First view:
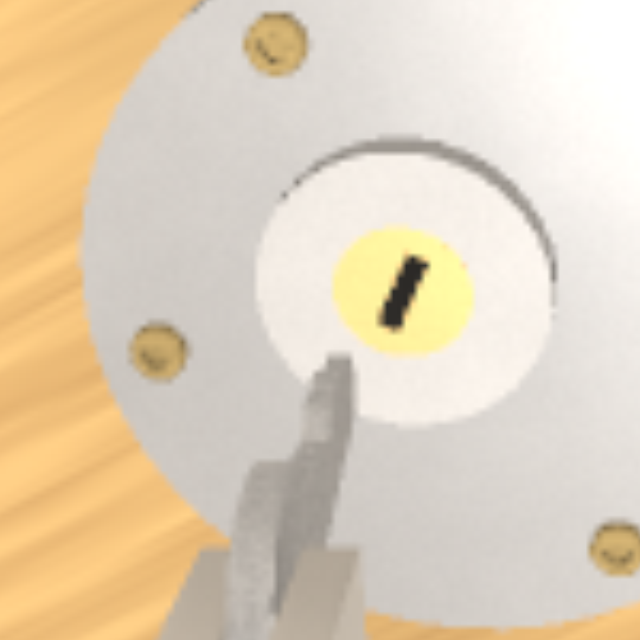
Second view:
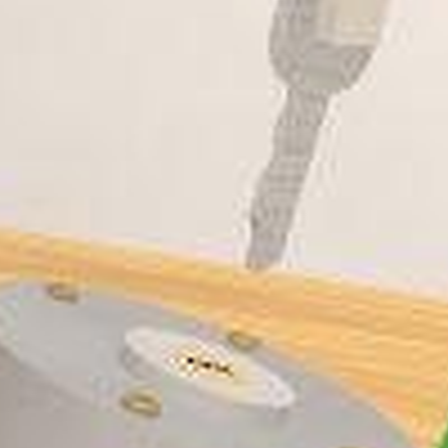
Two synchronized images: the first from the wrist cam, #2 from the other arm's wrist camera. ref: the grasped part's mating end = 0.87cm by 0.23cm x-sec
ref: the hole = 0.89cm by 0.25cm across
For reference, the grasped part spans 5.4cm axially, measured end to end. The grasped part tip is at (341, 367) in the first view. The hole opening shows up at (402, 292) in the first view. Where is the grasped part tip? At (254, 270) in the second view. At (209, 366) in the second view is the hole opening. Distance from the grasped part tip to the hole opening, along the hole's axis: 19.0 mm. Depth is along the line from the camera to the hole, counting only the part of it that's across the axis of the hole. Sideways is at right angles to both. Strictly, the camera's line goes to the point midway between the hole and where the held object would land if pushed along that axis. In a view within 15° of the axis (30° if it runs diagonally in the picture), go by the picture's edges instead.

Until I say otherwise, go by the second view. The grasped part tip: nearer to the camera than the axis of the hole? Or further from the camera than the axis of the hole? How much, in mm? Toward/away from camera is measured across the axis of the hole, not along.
3 mm nearer

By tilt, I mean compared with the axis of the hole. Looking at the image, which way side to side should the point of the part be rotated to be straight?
Left

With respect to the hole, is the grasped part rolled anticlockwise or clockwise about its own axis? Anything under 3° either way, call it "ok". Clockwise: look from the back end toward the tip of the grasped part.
anticlockwise

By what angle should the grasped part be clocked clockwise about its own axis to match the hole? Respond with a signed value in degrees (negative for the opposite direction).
+25
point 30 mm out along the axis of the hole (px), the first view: (344, 437)
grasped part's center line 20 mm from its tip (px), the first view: (315, 472)
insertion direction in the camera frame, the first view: [0.07, -0.53, 0.85]
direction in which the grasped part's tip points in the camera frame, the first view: [-0.02, -0.51, 0.86]
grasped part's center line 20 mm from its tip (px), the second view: (288, 156)
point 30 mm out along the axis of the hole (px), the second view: (272, 205)
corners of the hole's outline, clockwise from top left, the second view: (184, 357), (230, 369), (235, 374), (188, 362)
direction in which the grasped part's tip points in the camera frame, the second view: [-0.24, 0.95, 0.20]
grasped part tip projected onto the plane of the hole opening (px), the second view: (214, 371)
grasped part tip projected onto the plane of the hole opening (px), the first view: (378, 281)
